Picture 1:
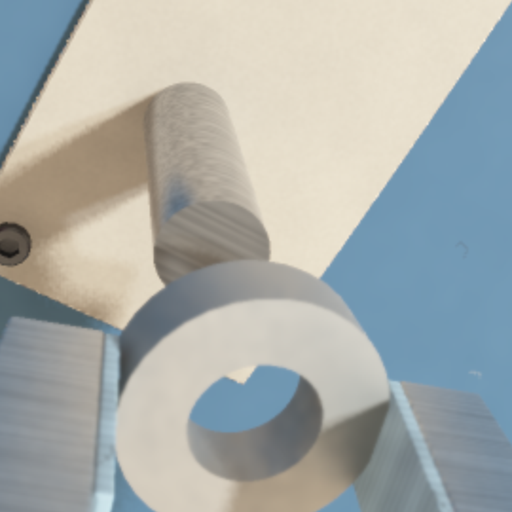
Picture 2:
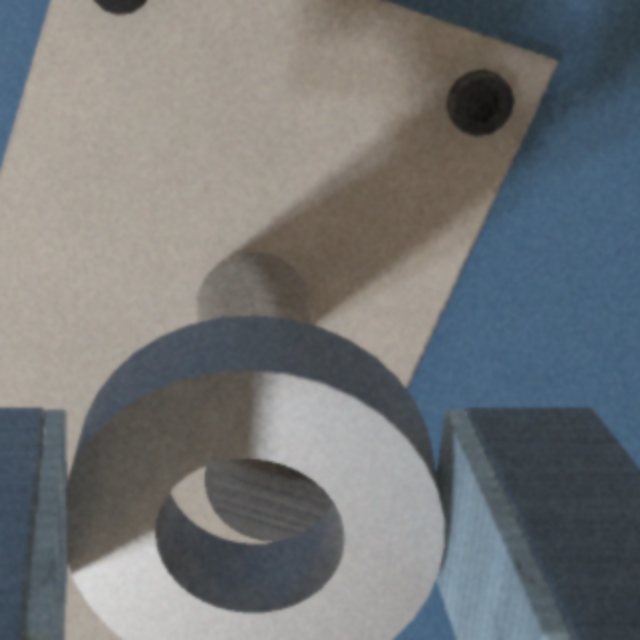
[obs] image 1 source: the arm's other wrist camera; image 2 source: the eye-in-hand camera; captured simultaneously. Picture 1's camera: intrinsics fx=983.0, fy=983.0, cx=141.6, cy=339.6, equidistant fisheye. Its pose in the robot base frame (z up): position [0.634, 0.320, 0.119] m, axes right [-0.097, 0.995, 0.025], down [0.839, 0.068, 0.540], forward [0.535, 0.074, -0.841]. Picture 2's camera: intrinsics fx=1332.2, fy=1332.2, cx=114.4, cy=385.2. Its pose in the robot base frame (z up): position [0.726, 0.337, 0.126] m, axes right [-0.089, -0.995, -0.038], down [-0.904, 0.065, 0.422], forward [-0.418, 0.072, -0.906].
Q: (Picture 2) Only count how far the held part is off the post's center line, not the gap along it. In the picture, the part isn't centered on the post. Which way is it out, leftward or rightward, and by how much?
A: Leftward, 1.7 mm
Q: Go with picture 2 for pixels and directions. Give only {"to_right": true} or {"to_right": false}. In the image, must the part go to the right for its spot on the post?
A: {"to_right": true}
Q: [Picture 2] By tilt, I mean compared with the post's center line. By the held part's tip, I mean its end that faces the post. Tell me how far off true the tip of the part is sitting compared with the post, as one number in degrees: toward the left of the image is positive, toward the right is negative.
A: -5°
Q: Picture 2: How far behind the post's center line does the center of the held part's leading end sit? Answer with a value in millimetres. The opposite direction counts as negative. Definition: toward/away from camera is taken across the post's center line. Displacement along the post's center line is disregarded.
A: -6.8
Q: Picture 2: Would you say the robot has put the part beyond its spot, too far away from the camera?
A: No
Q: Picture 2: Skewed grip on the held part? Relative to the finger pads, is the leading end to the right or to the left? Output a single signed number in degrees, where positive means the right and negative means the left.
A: 7
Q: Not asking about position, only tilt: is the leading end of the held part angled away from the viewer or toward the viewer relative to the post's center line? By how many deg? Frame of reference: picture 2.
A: toward, 3°
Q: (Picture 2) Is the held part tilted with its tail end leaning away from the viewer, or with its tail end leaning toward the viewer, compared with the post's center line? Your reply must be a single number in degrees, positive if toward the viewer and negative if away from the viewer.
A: -3
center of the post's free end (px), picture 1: (212, 254)
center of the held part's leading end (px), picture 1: (237, 378)
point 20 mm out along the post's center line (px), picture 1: (234, 375)
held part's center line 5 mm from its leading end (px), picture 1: (249, 409)
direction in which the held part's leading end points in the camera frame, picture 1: [-0.12, -0.49, 0.87]
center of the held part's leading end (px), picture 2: (252, 472)
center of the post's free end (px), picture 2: (278, 478)
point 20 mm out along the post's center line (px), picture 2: (302, 636)
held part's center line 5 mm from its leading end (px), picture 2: (250, 515)
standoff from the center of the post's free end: 10.7 mm
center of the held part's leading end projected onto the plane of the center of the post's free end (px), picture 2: (244, 401)
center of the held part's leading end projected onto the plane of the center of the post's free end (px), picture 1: (225, 315)
